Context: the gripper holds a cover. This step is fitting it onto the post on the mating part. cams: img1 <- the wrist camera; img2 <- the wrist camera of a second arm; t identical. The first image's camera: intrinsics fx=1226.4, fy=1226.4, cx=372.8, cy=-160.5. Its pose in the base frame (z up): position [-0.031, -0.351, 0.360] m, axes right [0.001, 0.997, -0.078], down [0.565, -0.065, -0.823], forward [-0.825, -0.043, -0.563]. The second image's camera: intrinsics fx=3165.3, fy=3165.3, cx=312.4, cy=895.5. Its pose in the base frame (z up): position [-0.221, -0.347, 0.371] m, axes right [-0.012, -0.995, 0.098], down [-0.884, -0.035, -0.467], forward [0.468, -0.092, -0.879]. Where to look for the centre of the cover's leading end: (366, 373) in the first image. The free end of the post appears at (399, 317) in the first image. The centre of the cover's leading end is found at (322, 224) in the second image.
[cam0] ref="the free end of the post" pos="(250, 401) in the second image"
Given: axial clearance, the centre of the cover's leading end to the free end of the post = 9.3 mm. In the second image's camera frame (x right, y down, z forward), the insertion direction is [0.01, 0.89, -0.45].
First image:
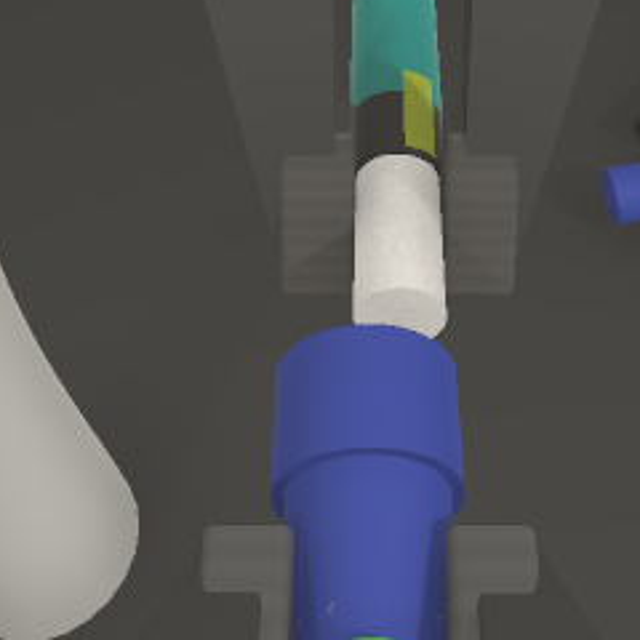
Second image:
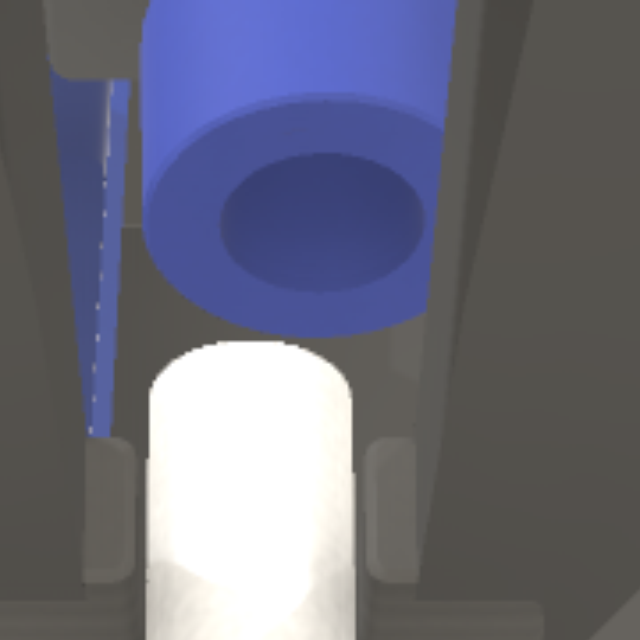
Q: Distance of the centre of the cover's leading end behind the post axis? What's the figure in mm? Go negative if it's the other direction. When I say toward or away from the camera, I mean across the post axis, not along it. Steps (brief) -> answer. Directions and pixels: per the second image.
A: The second image: leading end at (322, 224), post at (250, 401)
The first image: leading end at (366, 373), post at (399, 317)
Let g be the gap along the axis, d the offset away from the second image's camera, and s the offset to the right in the second image
s ≈ 3.9 mm
In the second image it looks 9.5 mm out along the axis: 0.81 g - 0.58 d + 0.01 s = 9.5
In the first image it looks 5.6 mm out along the axis: 0.81 g + 0.58 d - 0.02 s = 5.6
Solving: g = 9.3 mm, d = -3.3 mm
So: -3.3
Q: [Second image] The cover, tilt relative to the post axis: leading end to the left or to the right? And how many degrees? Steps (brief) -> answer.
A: Leading end at (322, 224)
10 mm back along its center line: (316, 87)
If it were straight, that would be at (320, 81)
The difference has a component of 3.6 px to the left
At about 18.0 px/mm, that's 3.6 / 18.0 = 0.2 mm
Its rear end leans asin(0.2 / 10) = 1° that way, so its leading end points to the right
So: Right, 1 degree
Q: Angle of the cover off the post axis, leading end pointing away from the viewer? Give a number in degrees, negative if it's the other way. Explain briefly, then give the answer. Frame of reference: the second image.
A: Leading end at (322, 224)
10 mm back along its center line: (316, 87)
If it were straight, that would be at (320, 81)
The difference has a component of 6.0 px away from the viewer
At about 12.23 px/mm, that's 6.0 / 12.23 = 0.5 mm
Its rear end leans asin(0.5 / 10) = 3° that way, so its leading end points toward the viewer
So: -3
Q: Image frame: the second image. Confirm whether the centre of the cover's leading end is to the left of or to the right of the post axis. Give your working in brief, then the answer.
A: Leading end at (322, 224), post at (250, 401)
Gap along the axis ≈ 9.3 mm
Pushed straight on, it lands at (324, 365)
Its miss has a component of 73.9 px to the right
Scale that way ≈ 18.8 px/mm
Offset = 73.9 / 18.8 = 3.9 mm
So: Right
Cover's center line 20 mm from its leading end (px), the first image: (368, 570)
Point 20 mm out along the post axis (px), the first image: (403, 487)
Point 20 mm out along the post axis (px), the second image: (250, 110)
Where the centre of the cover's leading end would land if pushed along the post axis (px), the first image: (366, 299)
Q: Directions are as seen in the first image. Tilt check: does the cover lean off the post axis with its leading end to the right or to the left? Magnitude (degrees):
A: Left, 1 degree
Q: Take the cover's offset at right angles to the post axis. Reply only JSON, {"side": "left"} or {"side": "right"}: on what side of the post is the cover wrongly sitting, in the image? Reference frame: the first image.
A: {"side": "left"}
